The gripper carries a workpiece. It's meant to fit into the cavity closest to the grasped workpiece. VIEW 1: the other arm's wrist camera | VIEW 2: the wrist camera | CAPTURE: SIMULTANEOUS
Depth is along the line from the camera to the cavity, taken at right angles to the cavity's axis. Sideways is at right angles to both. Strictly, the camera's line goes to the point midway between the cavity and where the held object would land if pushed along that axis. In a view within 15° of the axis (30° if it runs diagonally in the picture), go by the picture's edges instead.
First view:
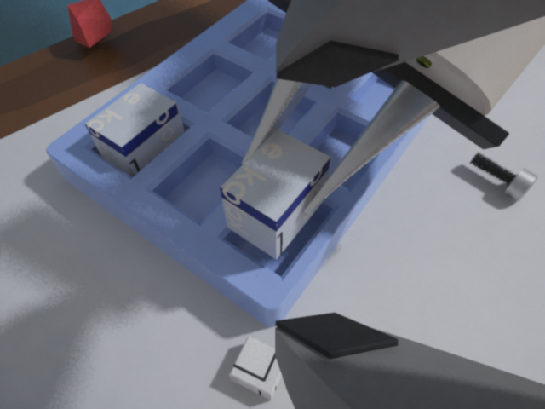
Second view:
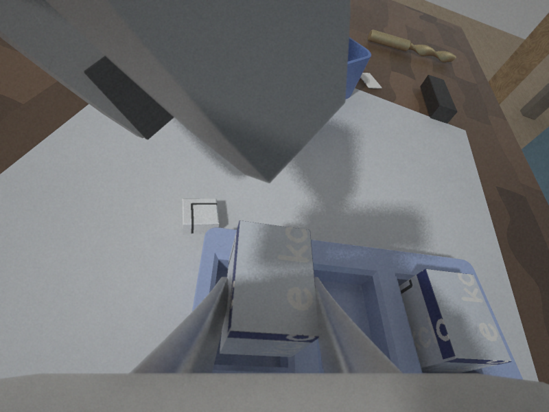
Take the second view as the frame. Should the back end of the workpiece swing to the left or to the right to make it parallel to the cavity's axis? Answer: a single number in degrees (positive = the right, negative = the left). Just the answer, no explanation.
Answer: 0
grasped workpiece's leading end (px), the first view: (276, 213)
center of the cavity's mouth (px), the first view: (279, 220)
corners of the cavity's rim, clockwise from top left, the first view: (278, 175), (333, 206), (281, 274), (223, 236)
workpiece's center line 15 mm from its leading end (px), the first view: (277, 192)
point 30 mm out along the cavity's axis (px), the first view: (280, 178)
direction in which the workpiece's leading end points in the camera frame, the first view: [0.01, 0.57, 0.82]
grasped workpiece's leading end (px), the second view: (257, 304)
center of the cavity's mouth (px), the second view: (251, 307)
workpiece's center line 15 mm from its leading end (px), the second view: (266, 289)
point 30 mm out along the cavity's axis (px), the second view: (268, 276)
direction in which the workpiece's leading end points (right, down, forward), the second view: [-0.24, 0.59, 0.77]
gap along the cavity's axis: 4.5 mm
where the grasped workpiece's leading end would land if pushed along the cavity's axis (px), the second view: (255, 307)
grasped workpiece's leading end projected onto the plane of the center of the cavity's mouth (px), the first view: (276, 218)
